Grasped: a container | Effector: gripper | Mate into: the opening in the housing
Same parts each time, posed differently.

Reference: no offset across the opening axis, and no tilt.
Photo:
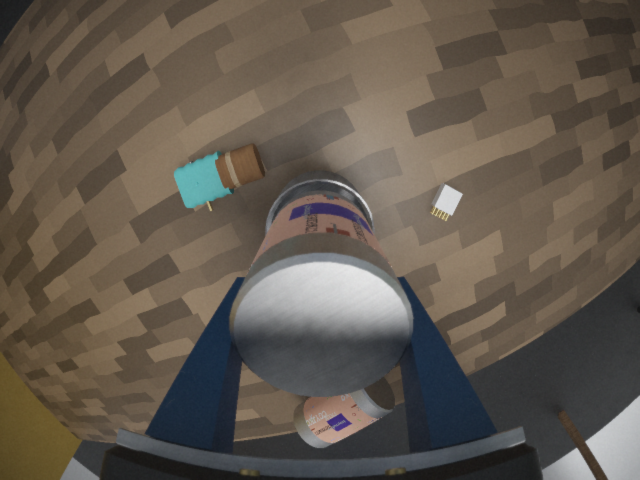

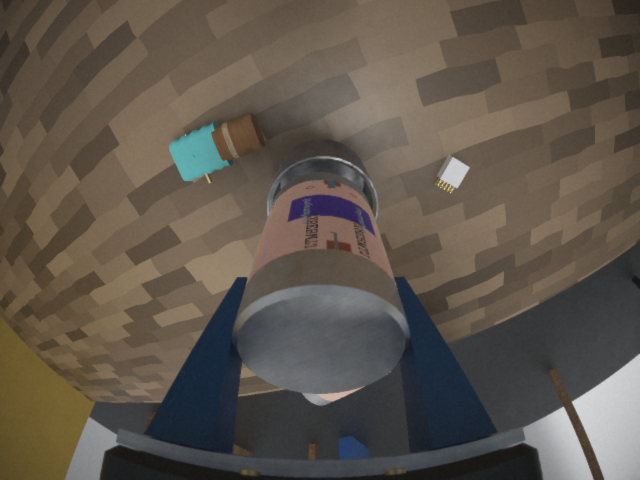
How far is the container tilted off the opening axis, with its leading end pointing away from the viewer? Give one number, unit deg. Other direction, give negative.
0
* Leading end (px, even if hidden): (320, 218)

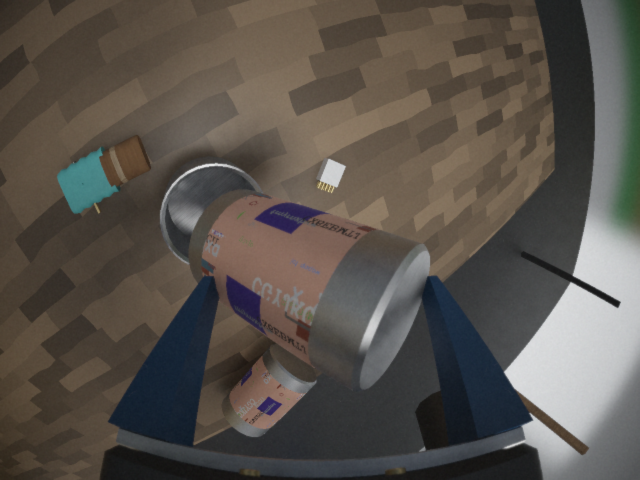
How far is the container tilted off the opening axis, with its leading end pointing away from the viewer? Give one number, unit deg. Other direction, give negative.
-11
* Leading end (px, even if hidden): (234, 243)

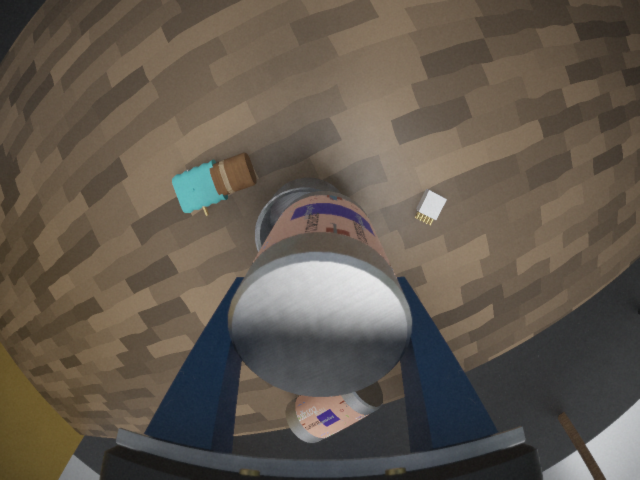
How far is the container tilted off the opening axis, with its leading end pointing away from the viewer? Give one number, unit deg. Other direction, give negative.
0
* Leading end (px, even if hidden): (323, 238)

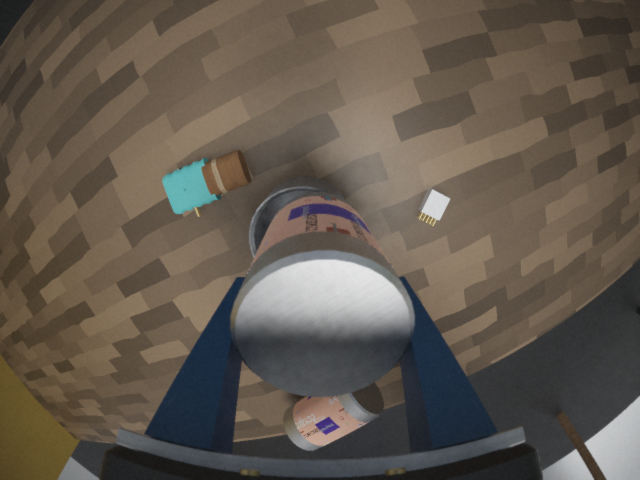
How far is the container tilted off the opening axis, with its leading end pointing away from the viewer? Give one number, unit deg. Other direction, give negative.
1
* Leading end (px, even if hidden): (317, 239)

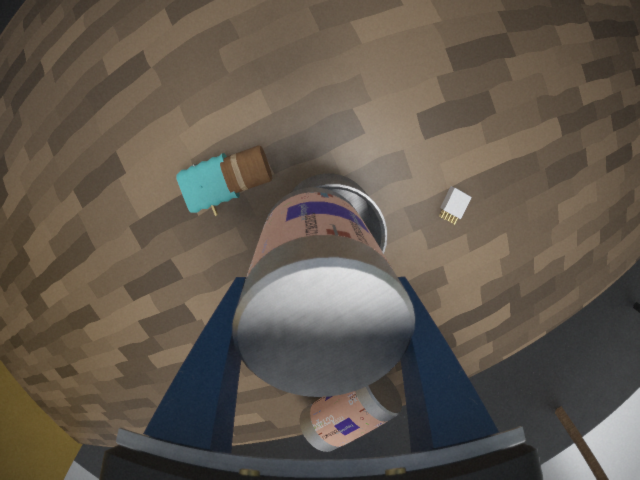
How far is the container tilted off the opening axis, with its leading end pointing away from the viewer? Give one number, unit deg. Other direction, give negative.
-1
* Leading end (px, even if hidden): (313, 235)

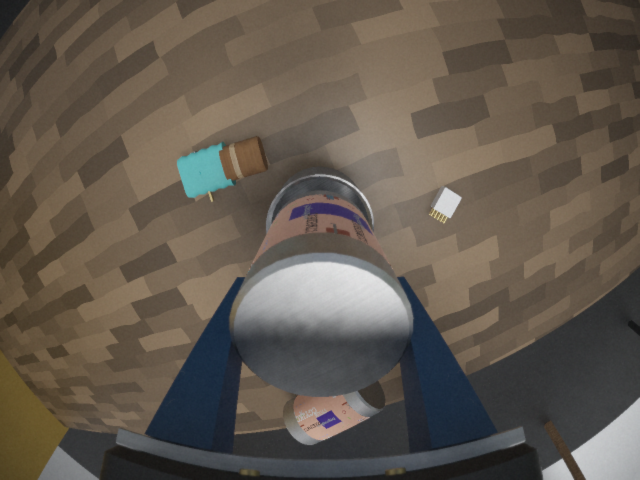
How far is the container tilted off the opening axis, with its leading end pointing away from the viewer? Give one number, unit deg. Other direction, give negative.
0
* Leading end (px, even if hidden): (320, 238)

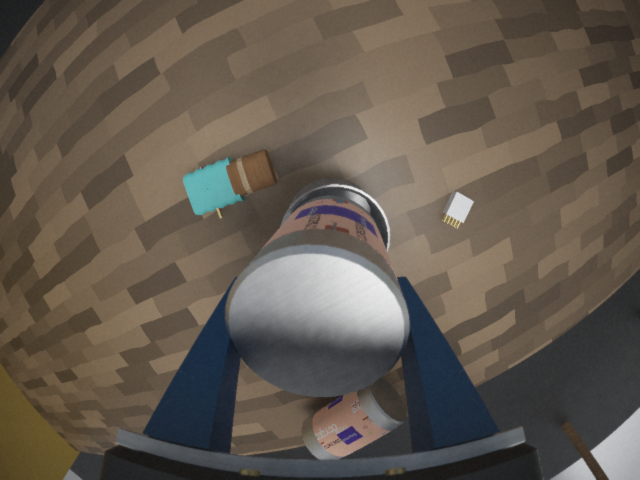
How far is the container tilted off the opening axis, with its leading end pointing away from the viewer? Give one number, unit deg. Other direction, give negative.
1
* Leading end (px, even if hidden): (331, 243)
